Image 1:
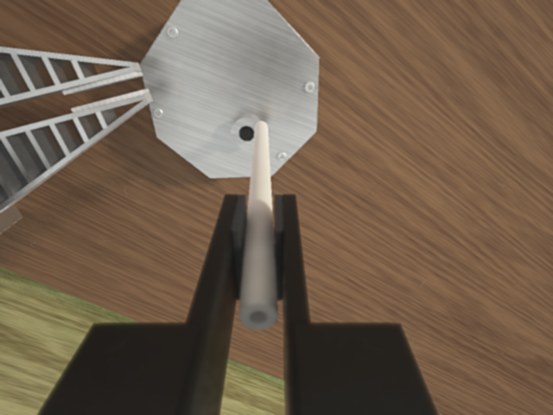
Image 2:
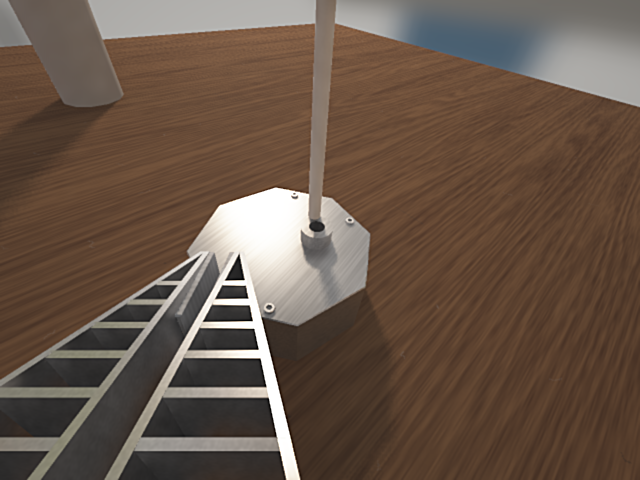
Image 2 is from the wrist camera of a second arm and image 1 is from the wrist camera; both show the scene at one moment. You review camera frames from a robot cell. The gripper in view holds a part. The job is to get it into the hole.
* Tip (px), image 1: (261, 127)
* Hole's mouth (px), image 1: (246, 133)
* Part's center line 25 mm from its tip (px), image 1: (260, 142)
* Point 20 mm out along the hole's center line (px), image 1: (242, 147)
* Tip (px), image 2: (314, 215)
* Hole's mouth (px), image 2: (316, 226)
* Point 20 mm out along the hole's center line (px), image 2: (319, 193)
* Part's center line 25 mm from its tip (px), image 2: (316, 171)
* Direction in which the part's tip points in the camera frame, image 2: [-0.06, 0.73, 0.68]
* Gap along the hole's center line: 0.3 mm
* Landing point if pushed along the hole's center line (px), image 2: (314, 215)
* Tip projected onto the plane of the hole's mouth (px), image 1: (261, 127)
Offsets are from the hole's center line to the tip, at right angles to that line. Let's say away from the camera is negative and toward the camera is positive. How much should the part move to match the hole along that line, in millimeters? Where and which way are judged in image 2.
+7.7 mm
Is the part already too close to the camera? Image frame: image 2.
No
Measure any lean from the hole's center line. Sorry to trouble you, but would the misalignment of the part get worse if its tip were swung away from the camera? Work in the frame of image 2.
No
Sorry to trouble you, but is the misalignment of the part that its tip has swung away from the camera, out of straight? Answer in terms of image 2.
No
